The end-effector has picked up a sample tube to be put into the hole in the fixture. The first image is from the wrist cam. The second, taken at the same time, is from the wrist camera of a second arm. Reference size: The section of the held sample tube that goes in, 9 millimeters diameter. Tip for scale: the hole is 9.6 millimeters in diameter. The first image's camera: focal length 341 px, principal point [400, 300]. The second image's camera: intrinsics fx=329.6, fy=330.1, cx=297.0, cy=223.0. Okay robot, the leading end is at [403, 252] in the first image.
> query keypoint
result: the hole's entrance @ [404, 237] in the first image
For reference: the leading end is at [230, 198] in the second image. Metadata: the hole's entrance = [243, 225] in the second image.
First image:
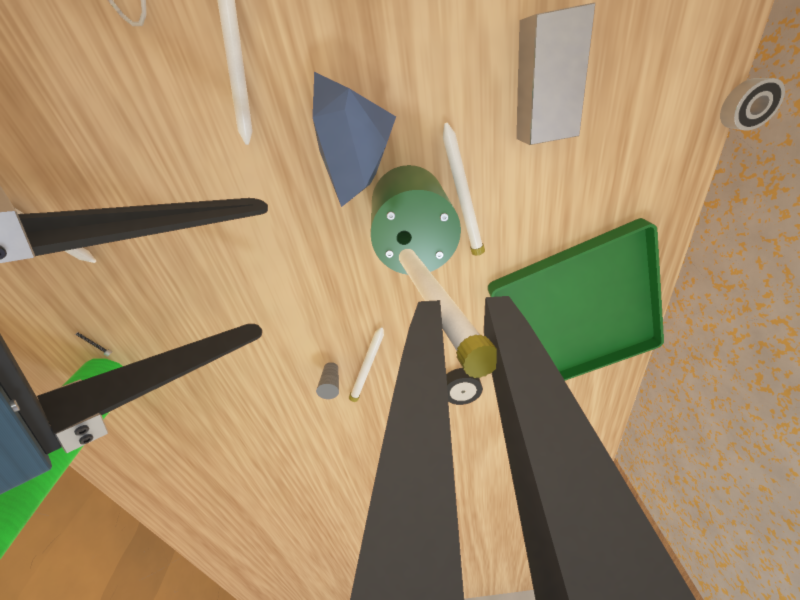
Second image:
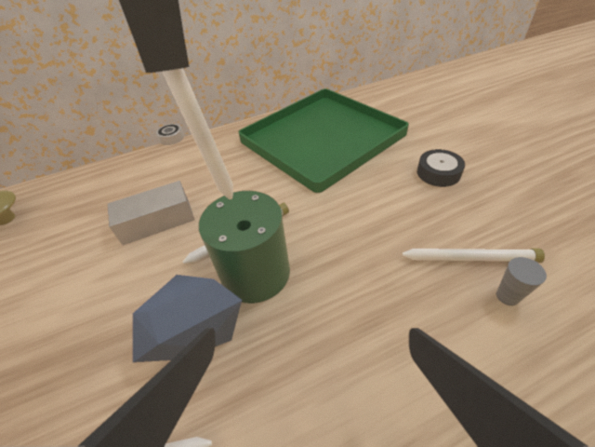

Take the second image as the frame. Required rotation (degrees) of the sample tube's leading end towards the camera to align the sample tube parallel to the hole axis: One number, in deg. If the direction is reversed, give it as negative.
-9.2

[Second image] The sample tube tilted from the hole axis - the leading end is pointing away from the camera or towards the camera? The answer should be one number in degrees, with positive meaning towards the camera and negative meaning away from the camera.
+9.2

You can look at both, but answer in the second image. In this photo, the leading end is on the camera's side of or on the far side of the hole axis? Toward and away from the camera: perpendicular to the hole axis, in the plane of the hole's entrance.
camera's side

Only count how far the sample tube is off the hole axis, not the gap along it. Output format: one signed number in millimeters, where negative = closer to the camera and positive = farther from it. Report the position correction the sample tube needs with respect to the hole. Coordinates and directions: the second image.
2

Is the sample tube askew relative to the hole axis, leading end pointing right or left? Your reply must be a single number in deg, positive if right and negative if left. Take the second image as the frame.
+6.8

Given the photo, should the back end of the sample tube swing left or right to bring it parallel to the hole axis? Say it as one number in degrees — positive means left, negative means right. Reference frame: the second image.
-6.8

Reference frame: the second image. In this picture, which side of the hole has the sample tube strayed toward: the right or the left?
It has strayed toward the left.

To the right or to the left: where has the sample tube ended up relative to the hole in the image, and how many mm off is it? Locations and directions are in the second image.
To the left, 3 mm
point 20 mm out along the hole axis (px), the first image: [406, 251]
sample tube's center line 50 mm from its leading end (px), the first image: [429, 288]
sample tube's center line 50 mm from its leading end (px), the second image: [194, 118]
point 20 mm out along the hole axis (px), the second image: [237, 203]
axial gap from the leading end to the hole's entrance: 27 mm
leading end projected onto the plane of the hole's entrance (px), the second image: [239, 228]
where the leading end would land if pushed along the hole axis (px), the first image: [400, 233]
